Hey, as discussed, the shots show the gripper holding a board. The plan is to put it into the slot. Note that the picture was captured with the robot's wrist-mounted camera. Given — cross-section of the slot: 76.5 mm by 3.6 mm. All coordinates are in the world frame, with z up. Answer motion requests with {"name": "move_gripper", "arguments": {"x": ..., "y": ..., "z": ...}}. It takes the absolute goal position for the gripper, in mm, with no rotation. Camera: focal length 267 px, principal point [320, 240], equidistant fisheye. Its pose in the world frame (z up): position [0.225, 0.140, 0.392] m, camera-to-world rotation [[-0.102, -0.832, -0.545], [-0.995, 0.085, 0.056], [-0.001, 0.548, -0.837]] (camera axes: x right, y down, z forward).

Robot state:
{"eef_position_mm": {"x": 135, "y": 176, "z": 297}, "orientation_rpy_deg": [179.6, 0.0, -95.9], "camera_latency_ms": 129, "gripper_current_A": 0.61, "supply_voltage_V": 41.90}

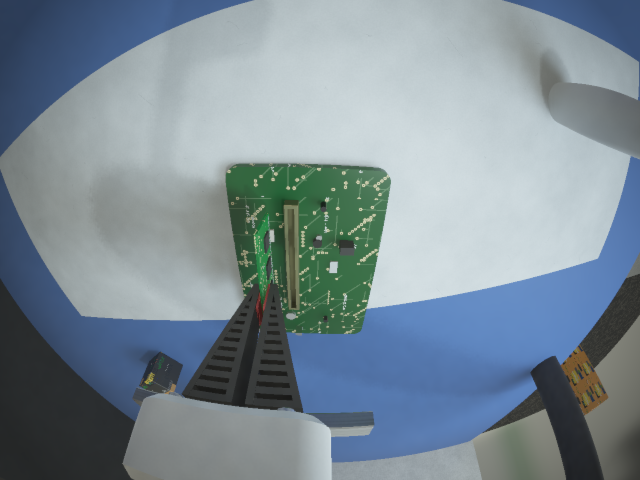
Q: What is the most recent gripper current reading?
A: 0.61 A
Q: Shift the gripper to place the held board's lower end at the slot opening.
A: {"name": "move_gripper", "arguments": {"x": 133, "y": 165, "z": 287}}
